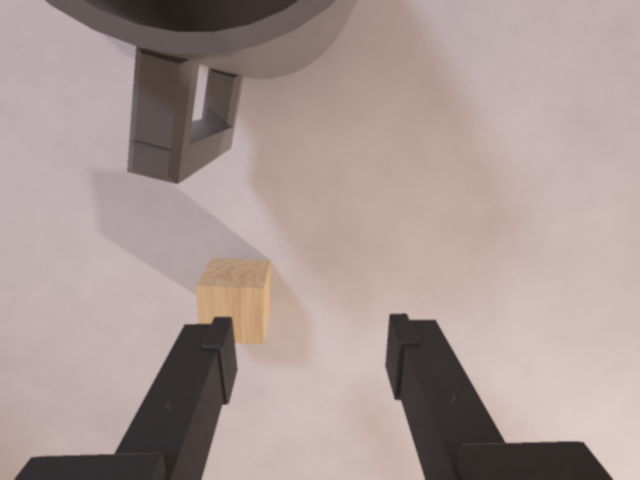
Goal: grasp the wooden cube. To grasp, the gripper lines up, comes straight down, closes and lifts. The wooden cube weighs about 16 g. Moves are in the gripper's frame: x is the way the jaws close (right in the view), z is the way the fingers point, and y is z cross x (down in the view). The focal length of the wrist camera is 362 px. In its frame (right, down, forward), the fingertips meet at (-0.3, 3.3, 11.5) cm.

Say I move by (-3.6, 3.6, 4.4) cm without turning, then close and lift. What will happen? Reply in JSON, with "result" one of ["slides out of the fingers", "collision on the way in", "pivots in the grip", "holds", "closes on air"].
{"result": "closes on air"}
